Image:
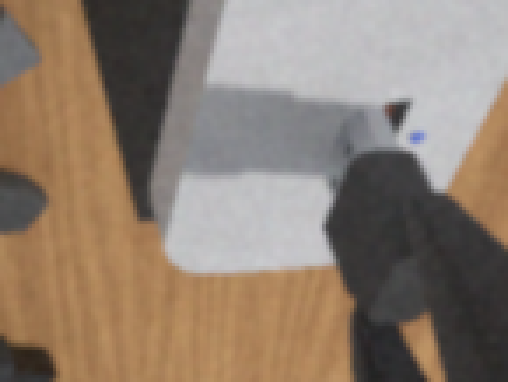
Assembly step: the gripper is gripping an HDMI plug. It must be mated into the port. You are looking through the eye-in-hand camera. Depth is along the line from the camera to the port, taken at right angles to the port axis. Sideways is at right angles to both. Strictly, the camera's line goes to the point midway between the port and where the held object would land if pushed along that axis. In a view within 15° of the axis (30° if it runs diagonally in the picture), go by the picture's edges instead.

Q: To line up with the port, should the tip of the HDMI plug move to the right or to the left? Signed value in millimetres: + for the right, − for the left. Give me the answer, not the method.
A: +4

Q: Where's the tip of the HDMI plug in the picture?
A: [348, 146]

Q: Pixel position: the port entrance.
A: [377, 139]

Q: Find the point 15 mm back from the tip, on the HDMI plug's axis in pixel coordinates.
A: [381, 225]

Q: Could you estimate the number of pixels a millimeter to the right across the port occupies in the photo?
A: 8.0

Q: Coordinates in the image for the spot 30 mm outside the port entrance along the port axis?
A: [458, 319]

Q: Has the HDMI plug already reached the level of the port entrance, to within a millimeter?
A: yes

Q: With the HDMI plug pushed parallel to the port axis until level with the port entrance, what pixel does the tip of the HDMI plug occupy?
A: [347, 142]
